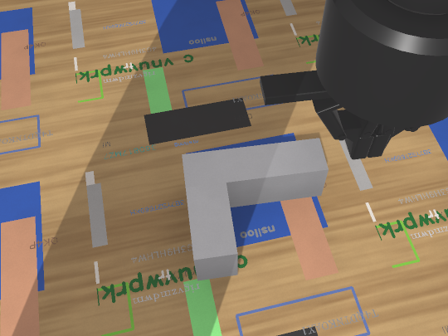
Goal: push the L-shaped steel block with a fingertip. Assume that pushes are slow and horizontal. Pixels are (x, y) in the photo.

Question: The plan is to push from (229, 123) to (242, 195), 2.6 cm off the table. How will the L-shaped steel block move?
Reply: It slides along with almost no turn.

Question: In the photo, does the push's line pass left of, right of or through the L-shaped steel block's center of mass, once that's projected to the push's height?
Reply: Through it

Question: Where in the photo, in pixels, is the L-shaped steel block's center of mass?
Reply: (240, 194)

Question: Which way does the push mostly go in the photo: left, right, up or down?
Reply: down
